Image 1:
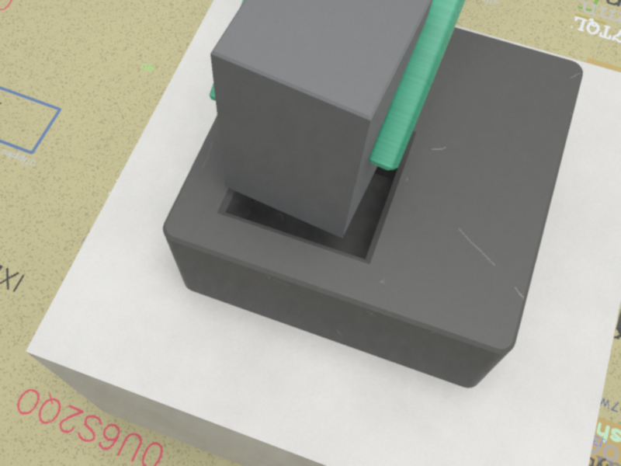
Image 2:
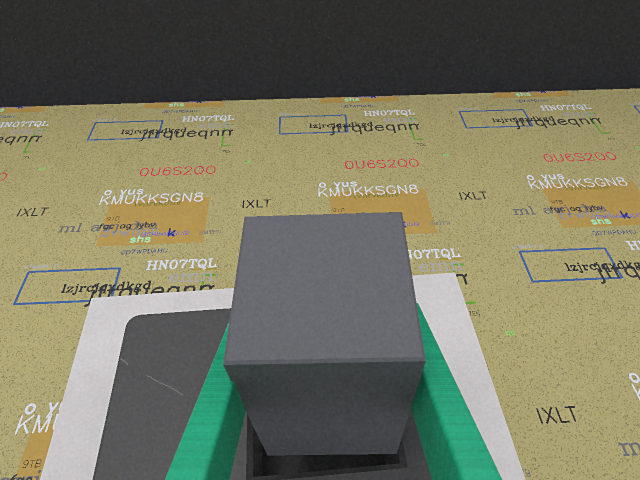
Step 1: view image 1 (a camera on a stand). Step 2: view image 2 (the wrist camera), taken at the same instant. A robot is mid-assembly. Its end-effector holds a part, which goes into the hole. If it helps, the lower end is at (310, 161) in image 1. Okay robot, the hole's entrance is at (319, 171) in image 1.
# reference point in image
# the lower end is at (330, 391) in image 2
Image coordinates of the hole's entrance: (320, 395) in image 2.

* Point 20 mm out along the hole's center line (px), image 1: (321, 140)
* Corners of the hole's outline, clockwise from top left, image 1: (277, 93), (409, 134), (365, 257), (224, 209)
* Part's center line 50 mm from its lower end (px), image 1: (319, 74)
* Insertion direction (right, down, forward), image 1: [-0.01, 0.41, 0.91]
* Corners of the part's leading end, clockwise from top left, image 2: (277, 341), (383, 338), (394, 452), (270, 453)
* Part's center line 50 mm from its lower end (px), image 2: (326, 323)
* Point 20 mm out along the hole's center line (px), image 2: (320, 372)
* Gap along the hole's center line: 3.6 mm
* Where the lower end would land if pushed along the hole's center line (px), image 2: (330, 395)
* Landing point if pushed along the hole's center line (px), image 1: (310, 166)
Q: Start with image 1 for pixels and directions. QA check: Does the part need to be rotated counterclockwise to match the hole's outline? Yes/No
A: Yes
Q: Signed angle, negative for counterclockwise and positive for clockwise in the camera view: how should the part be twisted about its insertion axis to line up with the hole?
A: -5°
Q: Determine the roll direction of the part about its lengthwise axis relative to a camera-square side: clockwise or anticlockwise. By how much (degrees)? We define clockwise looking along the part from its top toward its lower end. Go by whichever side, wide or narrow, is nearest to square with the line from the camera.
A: Clockwise, 19 degrees
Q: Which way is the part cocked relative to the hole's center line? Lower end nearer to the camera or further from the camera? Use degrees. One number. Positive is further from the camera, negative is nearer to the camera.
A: 1
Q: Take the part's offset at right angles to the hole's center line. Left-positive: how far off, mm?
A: 3.3 mm
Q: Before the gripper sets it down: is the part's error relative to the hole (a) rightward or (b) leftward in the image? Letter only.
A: b
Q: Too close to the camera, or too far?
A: Too far.
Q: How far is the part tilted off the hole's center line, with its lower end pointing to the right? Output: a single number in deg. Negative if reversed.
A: -2
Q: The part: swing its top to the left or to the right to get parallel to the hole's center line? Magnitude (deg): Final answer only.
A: Left, 2 degrees
